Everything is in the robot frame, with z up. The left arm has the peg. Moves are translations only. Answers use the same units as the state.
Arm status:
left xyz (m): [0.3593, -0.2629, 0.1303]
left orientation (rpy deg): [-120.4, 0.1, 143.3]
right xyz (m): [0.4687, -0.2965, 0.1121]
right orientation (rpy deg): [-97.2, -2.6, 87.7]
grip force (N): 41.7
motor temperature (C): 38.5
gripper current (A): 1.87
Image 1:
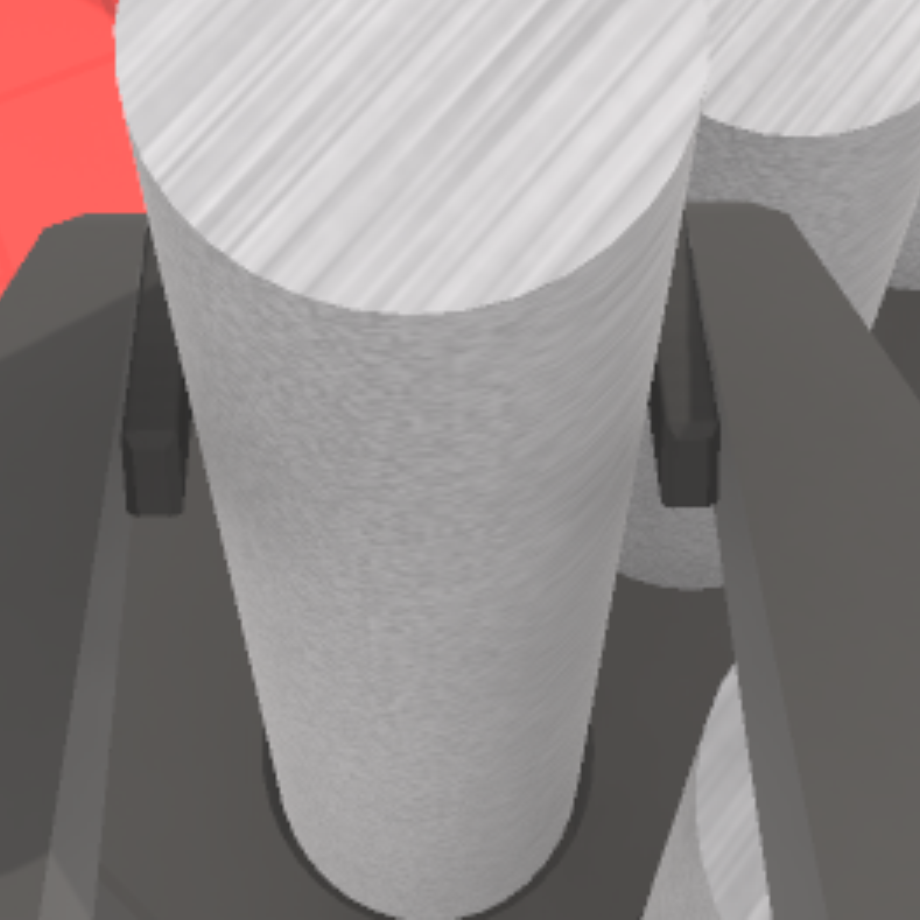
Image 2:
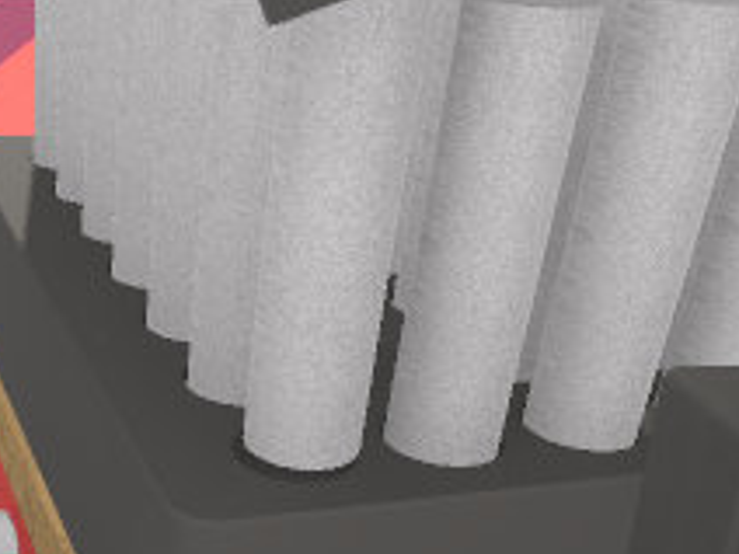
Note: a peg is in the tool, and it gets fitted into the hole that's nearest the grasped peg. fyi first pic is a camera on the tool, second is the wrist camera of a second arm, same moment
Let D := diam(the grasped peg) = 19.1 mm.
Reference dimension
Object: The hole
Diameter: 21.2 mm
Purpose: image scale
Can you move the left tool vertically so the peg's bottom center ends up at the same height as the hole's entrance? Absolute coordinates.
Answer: [0.3593, -0.2629, 0.1283]
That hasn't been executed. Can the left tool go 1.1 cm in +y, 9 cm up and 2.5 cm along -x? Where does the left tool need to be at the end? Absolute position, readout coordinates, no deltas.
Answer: [0.3343, -0.2519, 0.2203]
